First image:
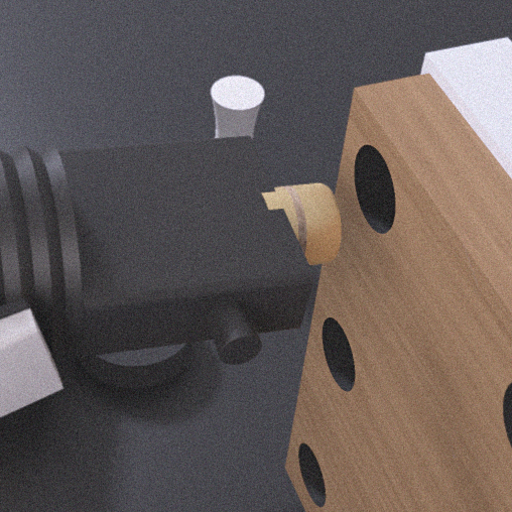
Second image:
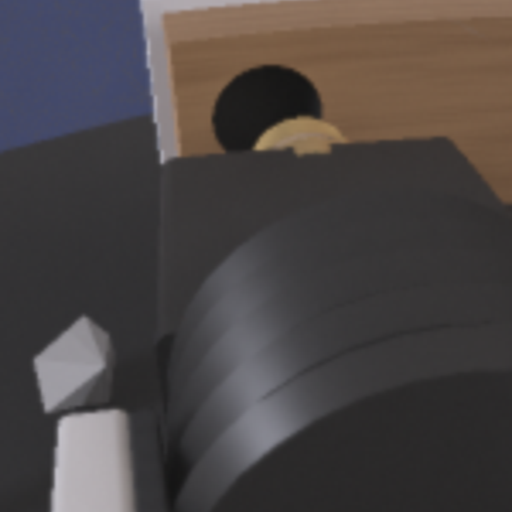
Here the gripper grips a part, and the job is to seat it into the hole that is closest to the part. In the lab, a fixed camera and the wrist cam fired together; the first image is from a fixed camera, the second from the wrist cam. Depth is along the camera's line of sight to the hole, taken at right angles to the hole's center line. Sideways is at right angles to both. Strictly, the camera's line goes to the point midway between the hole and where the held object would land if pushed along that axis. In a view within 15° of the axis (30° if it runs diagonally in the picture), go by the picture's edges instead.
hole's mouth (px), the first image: [374, 189]
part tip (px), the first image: [325, 223]
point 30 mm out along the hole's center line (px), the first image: [235, 220]
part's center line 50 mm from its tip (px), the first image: [78, 248]
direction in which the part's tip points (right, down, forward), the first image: [0.95, -0.12, 0.27]
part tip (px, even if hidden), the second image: [301, 165]
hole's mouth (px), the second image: [268, 117]
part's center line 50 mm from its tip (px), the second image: [370, 360]
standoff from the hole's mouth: 11 mm
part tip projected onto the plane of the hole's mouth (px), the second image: [285, 134]
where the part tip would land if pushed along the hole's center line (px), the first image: [377, 211]
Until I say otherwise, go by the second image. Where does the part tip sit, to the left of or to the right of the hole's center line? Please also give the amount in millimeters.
right, 1 mm
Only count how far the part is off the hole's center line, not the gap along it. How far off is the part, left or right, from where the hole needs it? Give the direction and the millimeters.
1 mm right
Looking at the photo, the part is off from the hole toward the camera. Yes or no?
No
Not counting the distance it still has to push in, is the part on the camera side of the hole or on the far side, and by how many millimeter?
On the far side, 4 mm.
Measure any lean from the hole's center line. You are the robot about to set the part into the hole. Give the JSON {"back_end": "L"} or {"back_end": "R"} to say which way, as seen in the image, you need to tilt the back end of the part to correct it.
{"back_end": "R"}
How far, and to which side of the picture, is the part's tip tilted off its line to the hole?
2.3° to the right
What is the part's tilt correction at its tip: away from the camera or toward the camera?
The tip needs 6.2° toward the camera.
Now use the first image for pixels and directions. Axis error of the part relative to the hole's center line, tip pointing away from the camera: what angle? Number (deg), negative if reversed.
0.8
